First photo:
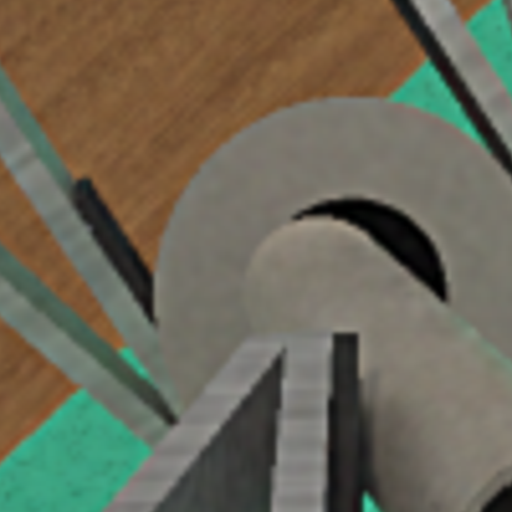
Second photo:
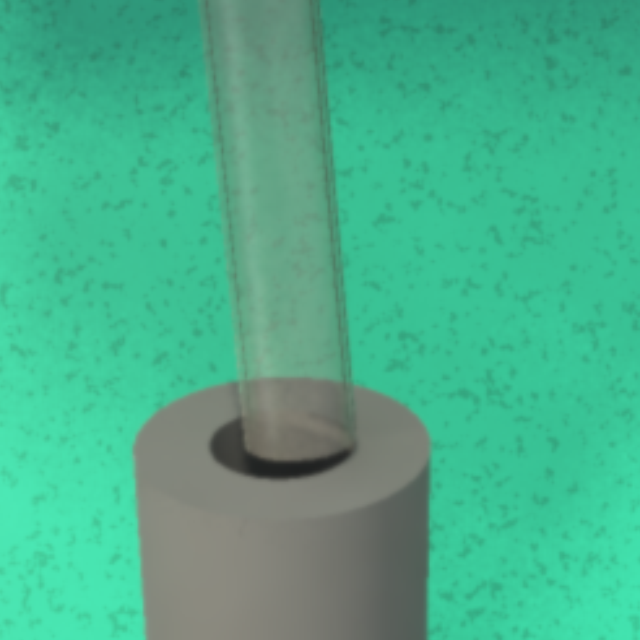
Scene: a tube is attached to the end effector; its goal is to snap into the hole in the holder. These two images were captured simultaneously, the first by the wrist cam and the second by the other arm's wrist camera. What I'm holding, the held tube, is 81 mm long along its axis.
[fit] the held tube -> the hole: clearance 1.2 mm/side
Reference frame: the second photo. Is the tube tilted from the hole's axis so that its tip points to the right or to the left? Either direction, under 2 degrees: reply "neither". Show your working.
Tip at (301, 440)
20 mm back along its center line: (274, 156)
If it were straight, that would be at (296, 168)
The difference has a component of 21.9 px to the left
At about 15.33 px/mm, that's 21.9 / 15.33 = 1.4 mm
Its rear end leans asin(1.4 / 20) = 4° that way, so its tip points to the right
Answer: Right
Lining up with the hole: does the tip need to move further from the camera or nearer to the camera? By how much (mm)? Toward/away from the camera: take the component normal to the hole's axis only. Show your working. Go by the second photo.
Tip at (301, 440), hole at (281, 443)
Gap along the axis ≈ 0.8 mm
Pushed straight in, it lands at (301, 450)
Its miss has a component of 7.6 px nearer to the camera
Scale that way ≈ 6.89 px/mm
Offset = 7.6 / 6.89 = 1.1 mm
Answer: Further, 1.1 mm
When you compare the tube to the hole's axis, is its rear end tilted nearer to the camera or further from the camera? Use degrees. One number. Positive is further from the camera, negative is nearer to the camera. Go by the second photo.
9
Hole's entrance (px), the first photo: (351, 294)
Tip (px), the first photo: (317, 291)
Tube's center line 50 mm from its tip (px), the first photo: (441, 430)
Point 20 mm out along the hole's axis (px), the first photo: (336, 303)
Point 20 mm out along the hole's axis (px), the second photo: (275, 174)
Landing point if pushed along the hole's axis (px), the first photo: (318, 291)
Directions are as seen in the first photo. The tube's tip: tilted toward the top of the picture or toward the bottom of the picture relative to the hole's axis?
Up
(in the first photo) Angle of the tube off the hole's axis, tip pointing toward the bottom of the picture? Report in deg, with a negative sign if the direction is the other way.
-5
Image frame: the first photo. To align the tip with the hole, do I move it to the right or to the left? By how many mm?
Right, 1.7 mm
